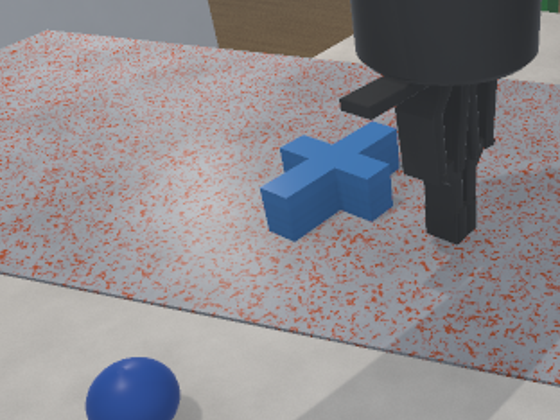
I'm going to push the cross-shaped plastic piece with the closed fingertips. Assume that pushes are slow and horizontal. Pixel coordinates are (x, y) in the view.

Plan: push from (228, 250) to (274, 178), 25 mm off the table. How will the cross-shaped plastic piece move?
It slides, and turns clockwise by about 10° (seen from above).
